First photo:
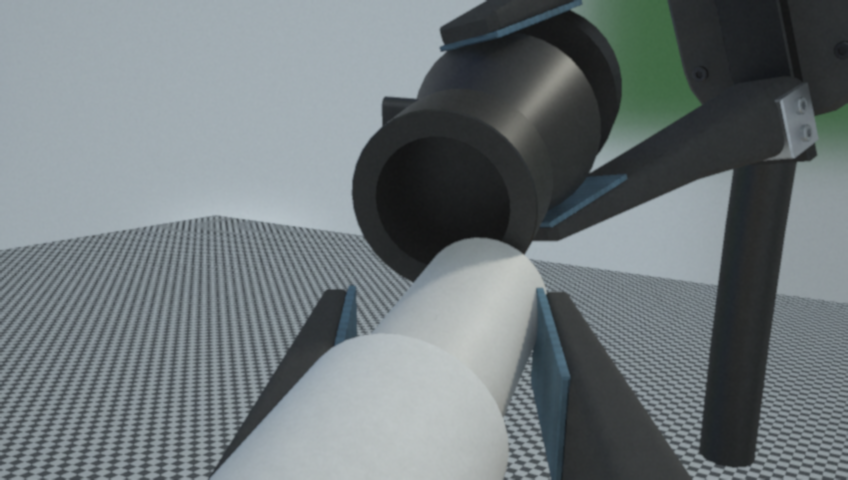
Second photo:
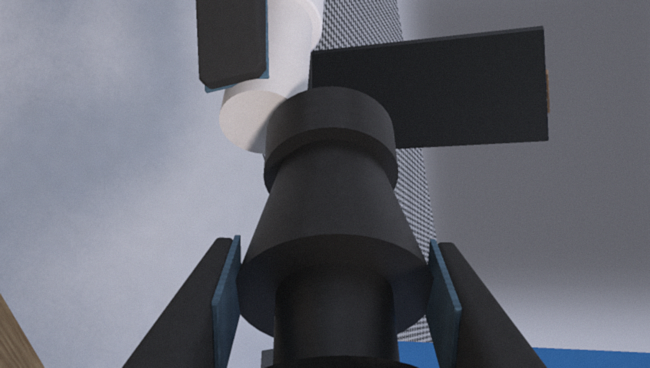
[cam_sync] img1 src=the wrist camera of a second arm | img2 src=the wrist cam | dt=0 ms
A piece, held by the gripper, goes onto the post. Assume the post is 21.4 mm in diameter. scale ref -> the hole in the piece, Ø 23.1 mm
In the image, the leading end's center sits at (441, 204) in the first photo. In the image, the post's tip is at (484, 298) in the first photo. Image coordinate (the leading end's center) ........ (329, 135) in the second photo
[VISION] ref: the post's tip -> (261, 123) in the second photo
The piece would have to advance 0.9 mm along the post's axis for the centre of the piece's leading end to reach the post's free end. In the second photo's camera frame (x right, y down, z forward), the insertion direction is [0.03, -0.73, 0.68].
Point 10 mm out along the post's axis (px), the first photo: (497, 276)
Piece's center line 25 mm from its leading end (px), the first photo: (478, 160)
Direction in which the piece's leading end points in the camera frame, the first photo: [-0.30, 0.37, -0.88]
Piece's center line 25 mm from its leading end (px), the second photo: (331, 210)
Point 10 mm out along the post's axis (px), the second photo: (257, 151)
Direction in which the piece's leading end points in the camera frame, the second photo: [-0.01, -0.73, 0.68]
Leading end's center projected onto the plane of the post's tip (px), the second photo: (329, 133)
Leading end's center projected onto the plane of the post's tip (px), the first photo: (439, 206)
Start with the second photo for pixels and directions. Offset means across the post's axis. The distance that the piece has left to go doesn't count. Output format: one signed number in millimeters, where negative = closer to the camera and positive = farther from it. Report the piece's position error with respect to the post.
1.1
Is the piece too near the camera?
No
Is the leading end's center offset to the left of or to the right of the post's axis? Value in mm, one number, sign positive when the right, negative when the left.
17.3
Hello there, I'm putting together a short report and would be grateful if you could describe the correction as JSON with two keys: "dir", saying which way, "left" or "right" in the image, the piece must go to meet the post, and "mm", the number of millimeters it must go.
{"dir": "left", "mm": 17.3}
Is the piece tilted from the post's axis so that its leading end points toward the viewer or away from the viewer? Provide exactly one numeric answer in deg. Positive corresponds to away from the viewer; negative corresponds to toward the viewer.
1
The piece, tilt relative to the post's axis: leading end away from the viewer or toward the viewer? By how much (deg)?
Away, 1°
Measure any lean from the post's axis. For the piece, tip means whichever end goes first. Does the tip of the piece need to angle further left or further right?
Further right
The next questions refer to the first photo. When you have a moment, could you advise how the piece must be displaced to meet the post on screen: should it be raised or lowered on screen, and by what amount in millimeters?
Lowered, 15.5 mm
